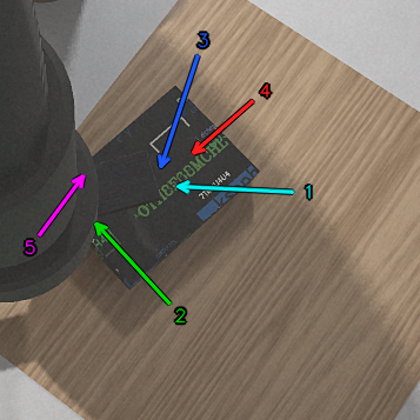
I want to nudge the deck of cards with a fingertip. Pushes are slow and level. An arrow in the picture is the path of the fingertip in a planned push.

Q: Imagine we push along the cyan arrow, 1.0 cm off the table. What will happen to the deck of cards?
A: It slides, and turns counterclockwise by about 25° (seen from above).
